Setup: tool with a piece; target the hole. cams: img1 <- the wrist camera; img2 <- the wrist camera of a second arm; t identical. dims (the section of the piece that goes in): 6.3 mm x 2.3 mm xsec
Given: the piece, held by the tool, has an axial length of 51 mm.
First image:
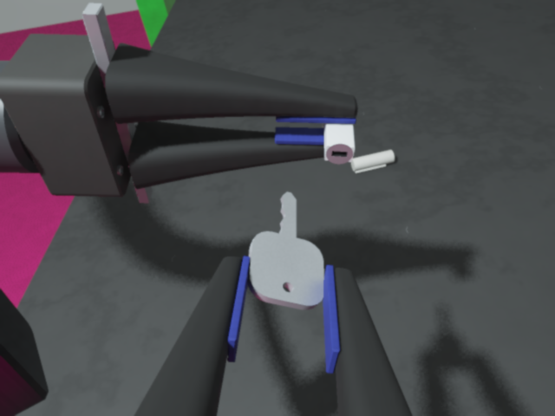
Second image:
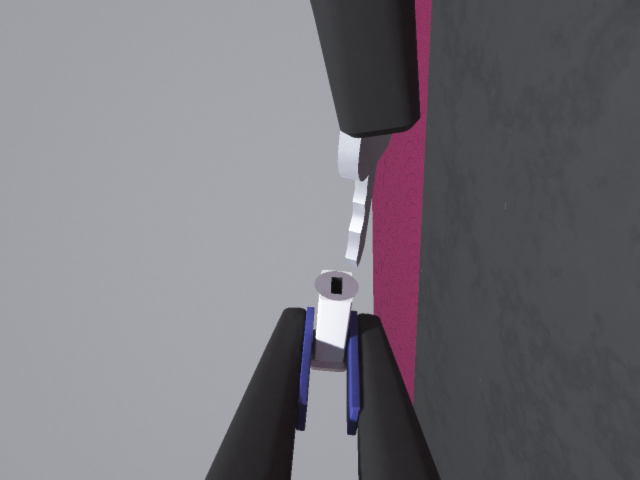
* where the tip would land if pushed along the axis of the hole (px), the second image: (341, 346)
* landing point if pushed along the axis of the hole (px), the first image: (290, 153)
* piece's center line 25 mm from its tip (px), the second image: (368, 153)
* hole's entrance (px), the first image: (339, 153)
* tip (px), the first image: (288, 194)
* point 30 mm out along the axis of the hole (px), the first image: (341, 202)
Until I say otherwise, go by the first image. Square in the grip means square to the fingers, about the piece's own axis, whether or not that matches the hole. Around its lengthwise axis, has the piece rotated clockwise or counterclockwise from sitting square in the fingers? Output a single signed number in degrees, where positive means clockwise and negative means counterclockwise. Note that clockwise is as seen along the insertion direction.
16
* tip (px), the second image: (353, 263)
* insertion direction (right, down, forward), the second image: [-0.07, 0.80, 0.60]
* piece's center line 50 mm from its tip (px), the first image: (286, 300)
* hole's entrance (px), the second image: (336, 285)
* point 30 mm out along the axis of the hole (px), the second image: (348, 191)
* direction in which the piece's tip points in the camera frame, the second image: [-0.07, 0.82, 0.57]
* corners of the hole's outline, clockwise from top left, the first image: (332, 150), (347, 151), (346, 157), (331, 156)
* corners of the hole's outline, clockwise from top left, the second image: (331, 276), (342, 277), (342, 294), (330, 293)
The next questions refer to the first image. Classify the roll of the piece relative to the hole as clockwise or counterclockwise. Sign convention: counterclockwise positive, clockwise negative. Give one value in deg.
-18
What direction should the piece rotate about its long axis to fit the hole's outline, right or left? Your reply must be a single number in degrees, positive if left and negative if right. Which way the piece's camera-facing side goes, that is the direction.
18
